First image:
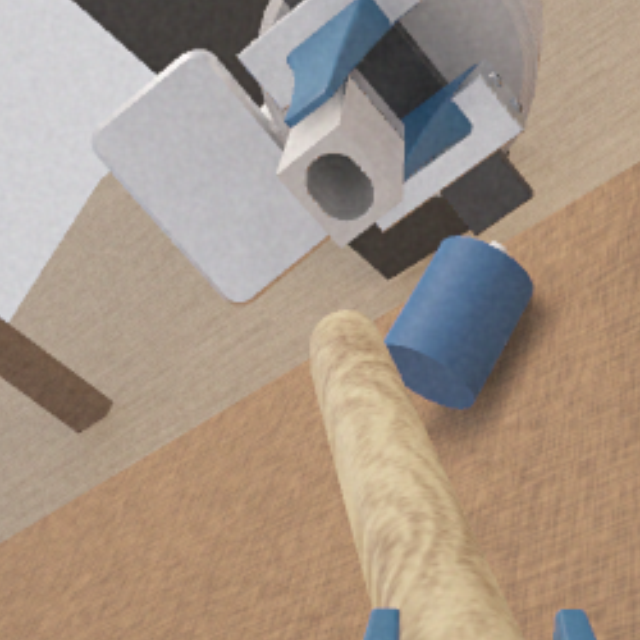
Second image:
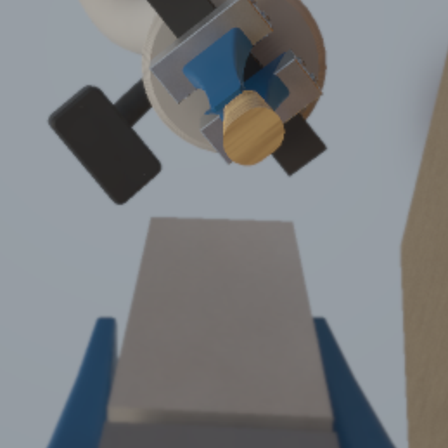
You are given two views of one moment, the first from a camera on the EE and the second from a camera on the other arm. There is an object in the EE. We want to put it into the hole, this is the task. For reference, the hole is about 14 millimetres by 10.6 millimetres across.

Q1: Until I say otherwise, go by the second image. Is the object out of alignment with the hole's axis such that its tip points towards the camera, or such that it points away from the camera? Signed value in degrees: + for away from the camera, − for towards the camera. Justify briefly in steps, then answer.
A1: Tip at x=253, y=136
50 mm back along its center line: x=247, y=118
If it were straight, that would be at x=247, y=80
The difference has a component of 37.0 px away from the camera
At about 3.64 px/mm, that's 37.0 / 3.64 = 10.2 mm
Its rear end leans asin(10.2 / 50) = 12° that way, so its tip points towards the camera
Final answer: -12
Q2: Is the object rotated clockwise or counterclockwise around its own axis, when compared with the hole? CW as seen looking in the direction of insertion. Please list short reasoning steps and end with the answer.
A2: Across its tip, its midline runs from x=228, y=156 to x=278, y=117
Matched to the hole, that would run from x=221, y=135 to x=285, y=137
So it's rolled about 39° clockwise
Final answer: Clockwise
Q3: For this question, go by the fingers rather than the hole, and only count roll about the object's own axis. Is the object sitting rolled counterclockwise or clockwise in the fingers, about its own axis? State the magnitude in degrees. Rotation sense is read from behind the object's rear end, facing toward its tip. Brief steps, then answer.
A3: Across its tip, its midline runs from x=228, y=156 to x=278, y=117
Square in the fingers, that would run from x=228, y=156 to x=278, y=116
So it's rolled about 1° counterclockwise
Final answer: Counterclockwise, 1 degree
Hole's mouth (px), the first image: x=339, y=187
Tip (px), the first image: x=345, y=355
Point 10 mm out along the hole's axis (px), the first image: x=337, y=204
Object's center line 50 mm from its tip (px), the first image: x=402, y=512
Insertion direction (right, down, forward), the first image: [0.00, -0.34, 0.94]
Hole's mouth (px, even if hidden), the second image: x=220, y=273
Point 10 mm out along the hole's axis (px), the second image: x=220, y=241
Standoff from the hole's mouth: 60.9 mm
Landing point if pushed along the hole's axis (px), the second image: x=268, y=272
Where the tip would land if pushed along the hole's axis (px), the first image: x=360, y=214
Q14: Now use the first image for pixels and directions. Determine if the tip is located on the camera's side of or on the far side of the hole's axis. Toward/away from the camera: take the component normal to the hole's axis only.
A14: Far side
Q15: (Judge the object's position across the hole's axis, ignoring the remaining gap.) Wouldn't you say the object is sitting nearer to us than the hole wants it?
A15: No
